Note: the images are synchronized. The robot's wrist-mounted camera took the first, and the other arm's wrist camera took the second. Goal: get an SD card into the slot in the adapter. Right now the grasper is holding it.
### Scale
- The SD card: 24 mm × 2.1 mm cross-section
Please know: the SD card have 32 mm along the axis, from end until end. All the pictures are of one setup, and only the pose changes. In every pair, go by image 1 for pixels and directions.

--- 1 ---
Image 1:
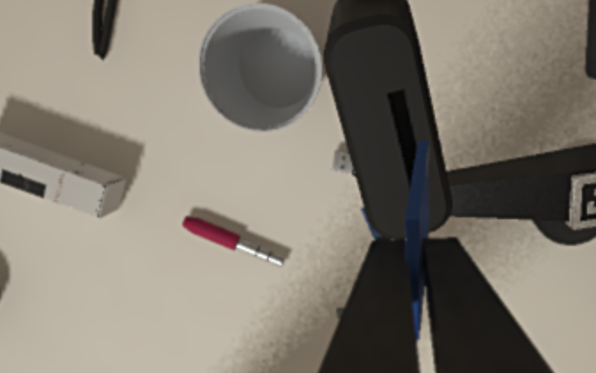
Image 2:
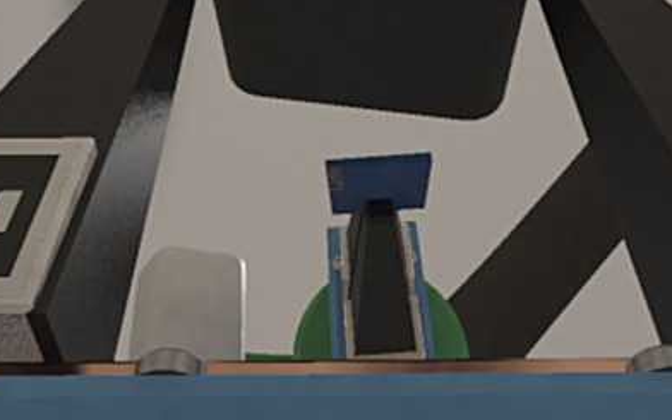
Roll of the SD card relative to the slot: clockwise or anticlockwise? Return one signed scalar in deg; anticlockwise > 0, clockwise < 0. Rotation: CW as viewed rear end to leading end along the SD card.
-12
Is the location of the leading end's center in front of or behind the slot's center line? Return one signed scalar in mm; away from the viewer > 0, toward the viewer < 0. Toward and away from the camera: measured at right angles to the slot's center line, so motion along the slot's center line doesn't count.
1.2
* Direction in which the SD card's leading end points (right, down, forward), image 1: [0.11, -0.52, 0.85]

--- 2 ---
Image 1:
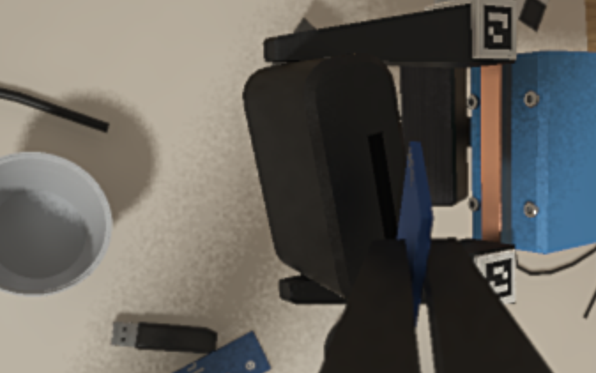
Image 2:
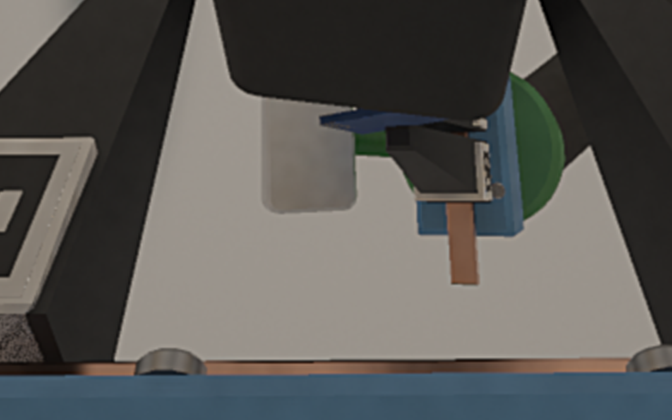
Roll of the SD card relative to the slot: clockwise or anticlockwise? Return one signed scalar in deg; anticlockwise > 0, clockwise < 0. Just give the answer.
-11
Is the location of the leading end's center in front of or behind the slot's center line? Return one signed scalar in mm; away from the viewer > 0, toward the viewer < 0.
-2.0
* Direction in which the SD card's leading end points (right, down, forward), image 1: [-0.02, -0.51, 0.86]

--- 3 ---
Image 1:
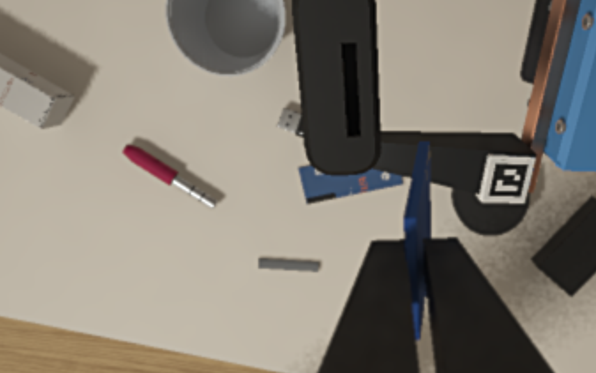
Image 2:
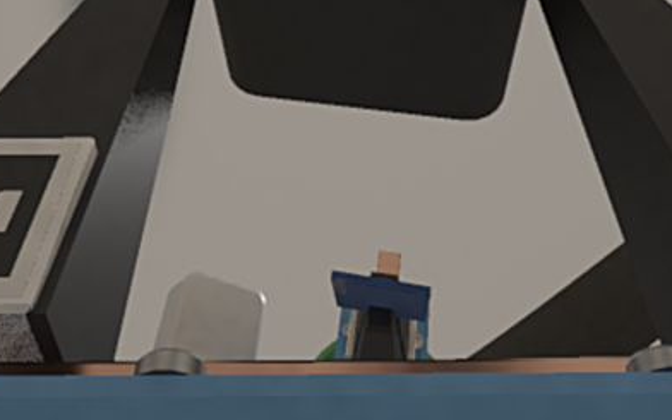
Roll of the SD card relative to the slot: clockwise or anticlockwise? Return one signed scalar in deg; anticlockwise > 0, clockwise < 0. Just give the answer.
1
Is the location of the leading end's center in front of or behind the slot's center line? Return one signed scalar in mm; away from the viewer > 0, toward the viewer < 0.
4.1
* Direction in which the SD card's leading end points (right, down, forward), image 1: [0.13, -0.51, 0.85]

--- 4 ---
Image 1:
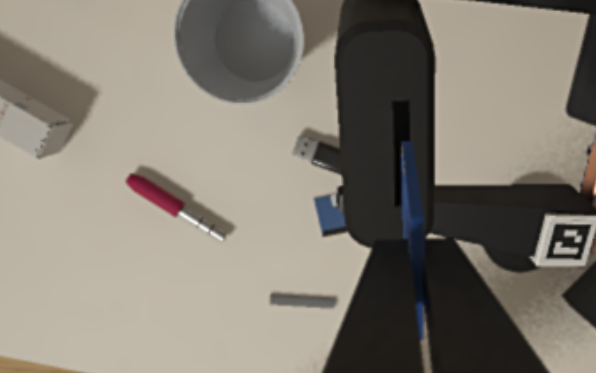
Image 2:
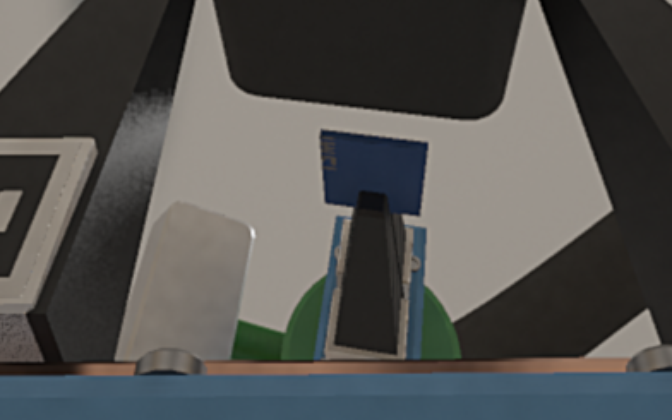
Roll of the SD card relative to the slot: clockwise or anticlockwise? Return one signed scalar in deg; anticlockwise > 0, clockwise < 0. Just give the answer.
0
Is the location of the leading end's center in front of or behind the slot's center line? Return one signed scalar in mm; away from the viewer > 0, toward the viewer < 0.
0.0
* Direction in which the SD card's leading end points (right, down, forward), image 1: [-0.02, -0.51, 0.86]
